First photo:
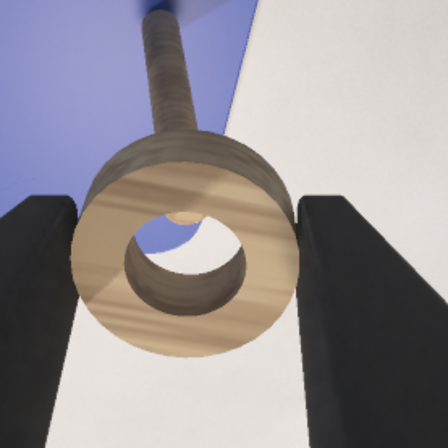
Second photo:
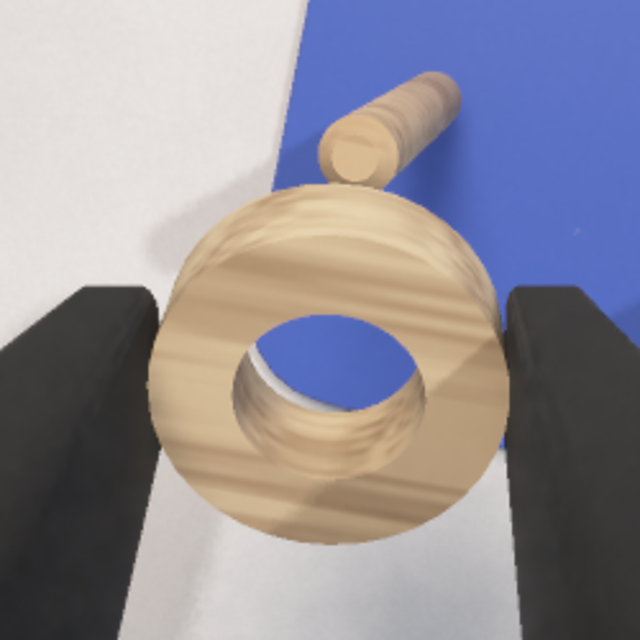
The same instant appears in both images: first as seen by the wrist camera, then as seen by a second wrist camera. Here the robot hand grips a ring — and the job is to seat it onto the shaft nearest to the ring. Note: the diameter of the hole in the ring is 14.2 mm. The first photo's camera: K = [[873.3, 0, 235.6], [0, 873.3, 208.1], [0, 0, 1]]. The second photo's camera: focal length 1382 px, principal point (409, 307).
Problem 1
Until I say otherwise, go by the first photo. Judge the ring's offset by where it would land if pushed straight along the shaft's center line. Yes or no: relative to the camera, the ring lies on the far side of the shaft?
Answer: No

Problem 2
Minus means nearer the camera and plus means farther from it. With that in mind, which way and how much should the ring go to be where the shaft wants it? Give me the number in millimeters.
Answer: +12.1 mm

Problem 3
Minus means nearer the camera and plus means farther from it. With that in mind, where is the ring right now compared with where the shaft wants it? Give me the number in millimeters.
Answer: -12.1 mm

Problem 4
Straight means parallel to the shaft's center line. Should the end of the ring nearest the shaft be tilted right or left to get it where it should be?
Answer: left

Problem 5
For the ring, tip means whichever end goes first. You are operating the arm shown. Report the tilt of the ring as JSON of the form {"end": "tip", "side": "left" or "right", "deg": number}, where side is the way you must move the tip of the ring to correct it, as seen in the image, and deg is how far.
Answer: {"end": "tip", "side": "left", "deg": 7}

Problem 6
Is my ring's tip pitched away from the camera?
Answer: Yes.

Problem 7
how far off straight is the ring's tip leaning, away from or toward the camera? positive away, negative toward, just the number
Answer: +15°

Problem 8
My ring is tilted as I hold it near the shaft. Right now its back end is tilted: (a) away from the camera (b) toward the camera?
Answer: b
